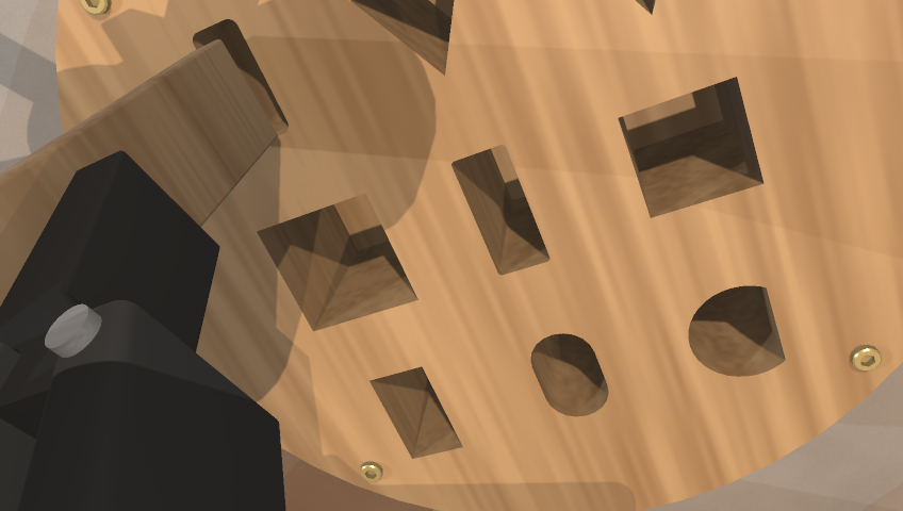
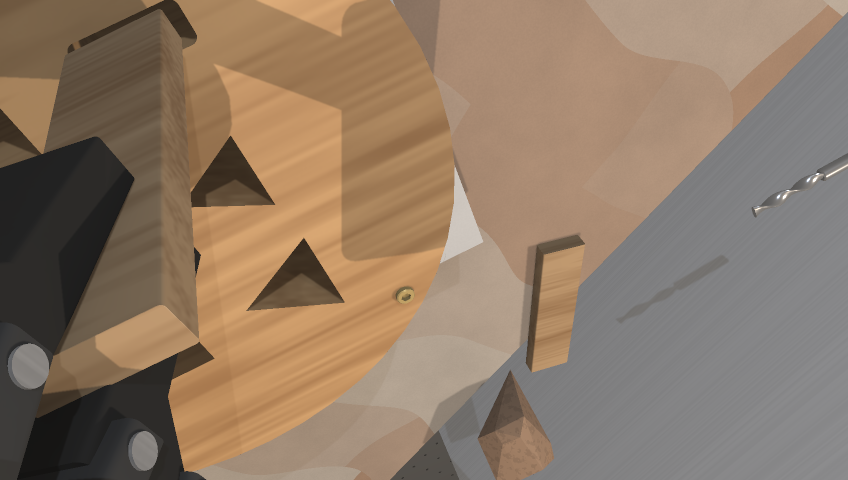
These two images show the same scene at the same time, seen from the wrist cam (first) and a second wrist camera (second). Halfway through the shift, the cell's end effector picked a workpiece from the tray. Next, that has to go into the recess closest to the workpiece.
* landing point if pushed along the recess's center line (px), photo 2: (124, 42)

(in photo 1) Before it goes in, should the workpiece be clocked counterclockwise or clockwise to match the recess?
clockwise

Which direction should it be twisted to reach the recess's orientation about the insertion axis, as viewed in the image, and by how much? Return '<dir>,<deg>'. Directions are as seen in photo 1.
clockwise,1.9
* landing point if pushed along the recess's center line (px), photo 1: (240, 92)
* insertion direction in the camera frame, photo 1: [0.13, -0.46, 0.88]
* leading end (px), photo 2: (124, 48)
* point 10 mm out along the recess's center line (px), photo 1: (221, 96)
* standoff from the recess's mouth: 3 mm

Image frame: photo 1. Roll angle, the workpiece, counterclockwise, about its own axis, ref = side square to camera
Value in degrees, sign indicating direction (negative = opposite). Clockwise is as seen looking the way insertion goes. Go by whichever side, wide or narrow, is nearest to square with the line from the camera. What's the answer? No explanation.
-13.5
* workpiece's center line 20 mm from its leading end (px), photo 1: (195, 130)
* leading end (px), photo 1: (234, 96)
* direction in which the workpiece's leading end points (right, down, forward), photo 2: [-0.28, -0.63, 0.72]

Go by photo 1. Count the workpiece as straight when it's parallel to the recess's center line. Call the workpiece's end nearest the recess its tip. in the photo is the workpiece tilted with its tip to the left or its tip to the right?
left
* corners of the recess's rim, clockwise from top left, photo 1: (188, 36), (232, 15), (291, 130), (249, 146)
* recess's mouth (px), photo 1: (241, 84)
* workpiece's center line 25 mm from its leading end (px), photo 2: (119, 108)

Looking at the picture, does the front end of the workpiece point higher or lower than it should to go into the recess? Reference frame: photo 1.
higher

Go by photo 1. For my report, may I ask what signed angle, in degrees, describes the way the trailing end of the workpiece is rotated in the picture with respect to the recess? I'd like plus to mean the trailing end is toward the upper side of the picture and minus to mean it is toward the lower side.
-2.3°
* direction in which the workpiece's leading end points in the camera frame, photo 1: [0.09, -0.50, 0.86]

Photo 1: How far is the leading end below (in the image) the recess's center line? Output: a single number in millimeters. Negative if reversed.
2

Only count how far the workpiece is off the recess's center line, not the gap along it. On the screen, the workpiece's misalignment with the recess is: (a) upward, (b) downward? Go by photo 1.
(b) downward
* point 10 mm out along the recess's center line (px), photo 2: (134, 63)
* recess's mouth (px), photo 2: (133, 44)
